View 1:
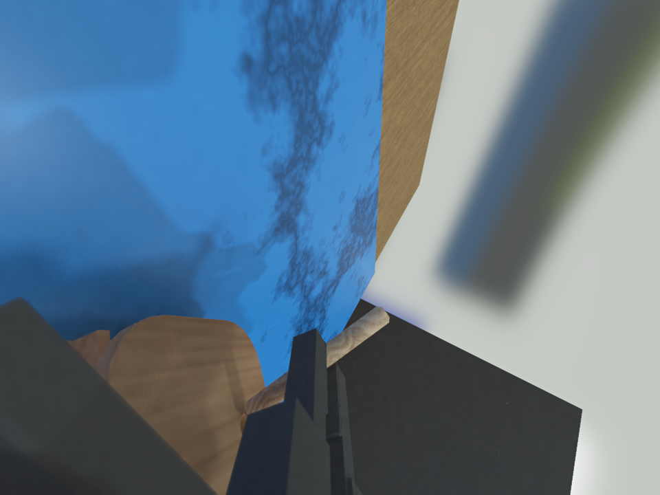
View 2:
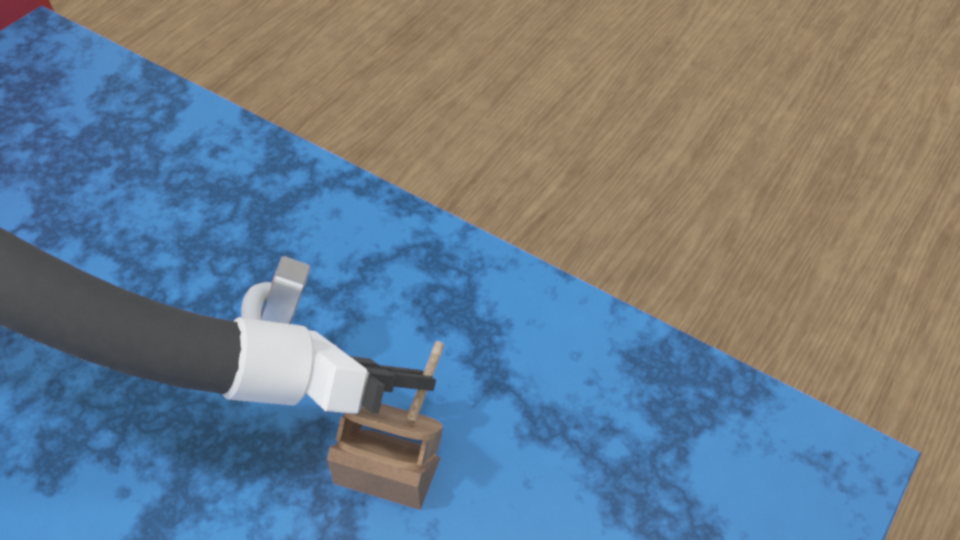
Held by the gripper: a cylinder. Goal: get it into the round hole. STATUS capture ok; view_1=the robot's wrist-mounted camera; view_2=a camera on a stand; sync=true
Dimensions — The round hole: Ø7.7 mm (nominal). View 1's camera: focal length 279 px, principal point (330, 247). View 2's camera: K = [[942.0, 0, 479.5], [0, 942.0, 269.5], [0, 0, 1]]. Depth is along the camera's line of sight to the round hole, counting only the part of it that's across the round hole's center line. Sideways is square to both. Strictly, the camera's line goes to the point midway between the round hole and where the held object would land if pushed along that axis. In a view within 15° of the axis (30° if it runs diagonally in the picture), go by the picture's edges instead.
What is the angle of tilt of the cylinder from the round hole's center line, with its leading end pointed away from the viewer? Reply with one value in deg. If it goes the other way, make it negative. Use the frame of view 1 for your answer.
-4
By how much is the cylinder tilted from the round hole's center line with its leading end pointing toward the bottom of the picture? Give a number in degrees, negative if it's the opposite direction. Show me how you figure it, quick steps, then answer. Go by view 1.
Leading end at (248, 413)
50 mm back along its center line: (360, 330)
If it were straight, that would be at (376, 365)
The difference has a component of 39.1 px toward the top of the picture
At about 3.01 px/mm, that's 39.1 / 3.01 = 13.0 mm
Its back end leans asin(13.0 / 50) = 15° that way, so its leading end points toward the bottom of the picture
=> 15
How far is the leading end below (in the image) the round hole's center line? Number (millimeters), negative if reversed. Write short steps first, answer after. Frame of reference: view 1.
Leading end at (248, 413), round hole at (247, 426)
Gap along the axis ≈ 1.9 mm
Pushed straight in, it lands at (243, 414)
Its miss has a component of 12.8 px toward the top of the picture
Scale that way ≈ 3.13 px/mm
Offset = 12.8 / 3.13 = 4.1 mm
=> -4.1
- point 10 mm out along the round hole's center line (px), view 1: (272, 417)
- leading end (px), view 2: (410, 421)
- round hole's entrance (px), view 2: (409, 425)
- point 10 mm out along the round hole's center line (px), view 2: (412, 412)
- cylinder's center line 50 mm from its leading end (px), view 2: (434, 357)
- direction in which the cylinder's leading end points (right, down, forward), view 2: [-0.35, 0.92, -0.16]
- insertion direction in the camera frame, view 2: [-0.23, 0.97, 0.08]
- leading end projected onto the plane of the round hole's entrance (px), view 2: (409, 423)
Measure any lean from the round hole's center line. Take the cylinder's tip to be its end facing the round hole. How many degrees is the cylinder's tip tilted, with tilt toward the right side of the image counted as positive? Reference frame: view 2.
-8°
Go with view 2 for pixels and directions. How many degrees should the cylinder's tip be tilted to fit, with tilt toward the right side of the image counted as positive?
8°
